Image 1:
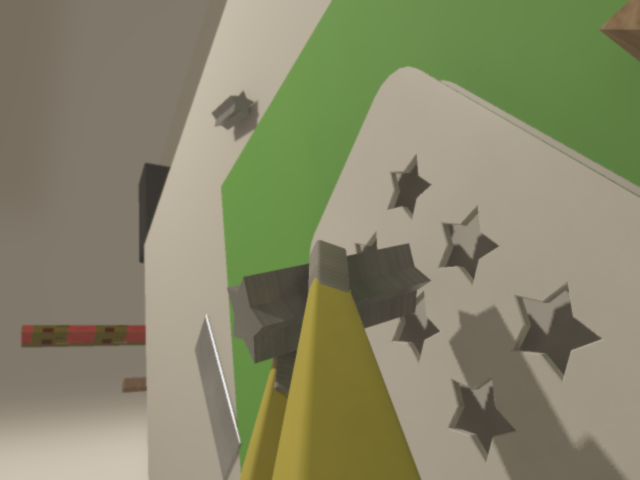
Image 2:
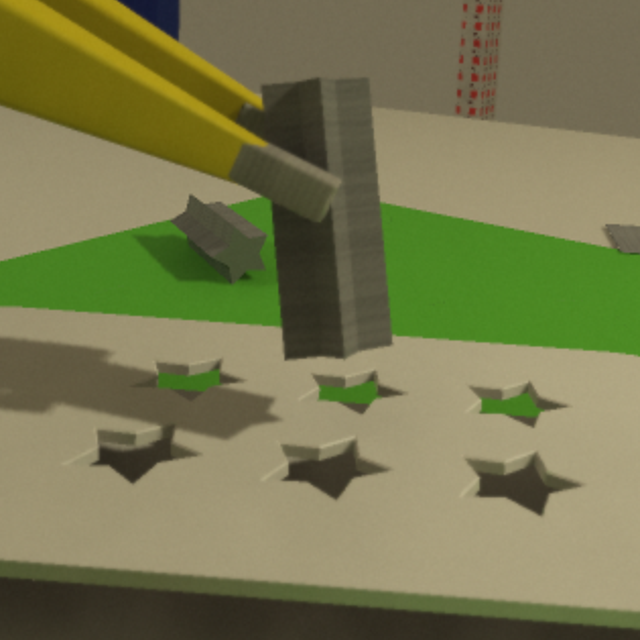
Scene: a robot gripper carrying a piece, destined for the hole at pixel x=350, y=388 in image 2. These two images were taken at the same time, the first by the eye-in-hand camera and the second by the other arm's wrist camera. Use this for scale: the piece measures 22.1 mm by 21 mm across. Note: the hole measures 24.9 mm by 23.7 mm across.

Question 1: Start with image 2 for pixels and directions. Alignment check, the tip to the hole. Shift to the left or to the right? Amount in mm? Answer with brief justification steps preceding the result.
Tip at (337, 350), hole at (350, 388)
Gap along the axis ≈ 17.8 mm
Pushed straight in, it lands at (332, 431)
Its miss has a component of 15.5 px to the left
Scale that way ≈ 4.58 px/mm
Offset = 15.5 / 4.58 = 3.4 mm
Answer: Right, 3.4 mm

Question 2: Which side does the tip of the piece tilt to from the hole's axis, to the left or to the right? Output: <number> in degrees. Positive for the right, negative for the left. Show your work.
Tip at (337, 350)
50 mm back along its center line: (315, 108)
If it were straight, that would be at (349, 109)
The difference has a component of 35.2 px to the left
At about 4.95 px/mm, that's 35.2 / 4.95 = 7.1 mm
Its tail end leans asin(7.1 / 50) = 8° that way, so its tip points to the right
Answer: 8

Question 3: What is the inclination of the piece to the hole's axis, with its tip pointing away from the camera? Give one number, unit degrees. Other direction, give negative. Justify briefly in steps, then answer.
If it were straight, the piece would be seen about 69° from end-on
It's seen about 80° from end-on
Its tail end leans 80 - 69 = 11° further from the camera, so its tip points nearer to the camera
Answer: -11

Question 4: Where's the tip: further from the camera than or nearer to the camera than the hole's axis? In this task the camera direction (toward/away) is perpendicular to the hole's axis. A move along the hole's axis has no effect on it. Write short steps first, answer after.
Image 2: tip at (337, 350), hole at (350, 388)
Image 1: tip at (404, 276), hole at (413, 325)
Let g be the gap along the axis, d the offset away from image 2's camera, and s the offset to the right in image 2
s ≈ -3.4 mm
In image 2 it looks 7.6 mm out along the axis: 0.92 g + 0.4 d = 7.6
In image 1 it looks -15.2 mm across the axis (down is positive): 0.79 d - 0.62 s = -15.2
Solving: g = 17.8 mm, d = -21.9 mm
Answer: Nearer
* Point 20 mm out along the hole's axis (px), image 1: (368, 325)
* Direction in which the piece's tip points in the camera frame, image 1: [0.84, -0.15, 0.53]
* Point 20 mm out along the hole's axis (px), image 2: (355, 305)
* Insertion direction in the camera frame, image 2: [-0.07, 0.99, 0.15]
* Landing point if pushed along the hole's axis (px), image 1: (444, 279)
